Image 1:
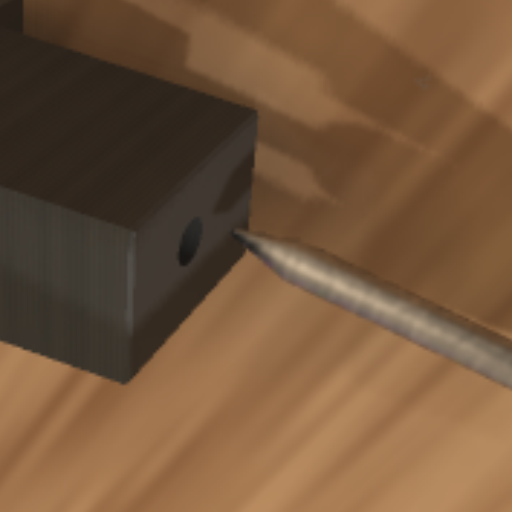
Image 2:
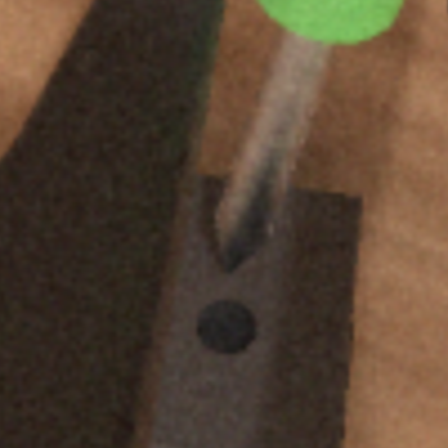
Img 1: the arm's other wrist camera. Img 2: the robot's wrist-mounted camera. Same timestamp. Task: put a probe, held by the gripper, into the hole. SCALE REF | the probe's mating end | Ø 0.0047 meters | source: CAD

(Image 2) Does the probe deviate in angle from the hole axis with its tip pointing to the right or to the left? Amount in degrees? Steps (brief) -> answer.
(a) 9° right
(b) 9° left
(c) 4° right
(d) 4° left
Tip at (227, 271)
30 mm back along its center line: (301, 51)
If it were straight, that would be at (239, 41)
The difference has a component of 62.9 px to the right
At about 13.7 px/mm, that's 62.9 / 13.7 = 4.6 mm
Its back end leans asin(4.6 / 30) = 9° that way, so its tip points to the left
Final answer: b
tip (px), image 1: (231, 230)
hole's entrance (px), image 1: (190, 241)
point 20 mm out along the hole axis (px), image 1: (377, 305)
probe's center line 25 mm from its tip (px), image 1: (453, 337)
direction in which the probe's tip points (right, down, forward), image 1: [-0.90, -0.43, 0.01]
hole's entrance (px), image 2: (226, 326)
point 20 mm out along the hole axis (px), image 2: (233, 184)
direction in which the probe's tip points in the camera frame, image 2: [-0.13, 0.72, 0.68]
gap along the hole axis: 2.8 mm
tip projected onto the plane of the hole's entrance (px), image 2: (227, 290)
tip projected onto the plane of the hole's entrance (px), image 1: (206, 222)

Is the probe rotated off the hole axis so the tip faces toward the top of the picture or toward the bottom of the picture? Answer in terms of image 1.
up

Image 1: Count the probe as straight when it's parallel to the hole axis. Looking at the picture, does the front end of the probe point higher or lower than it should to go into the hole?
higher
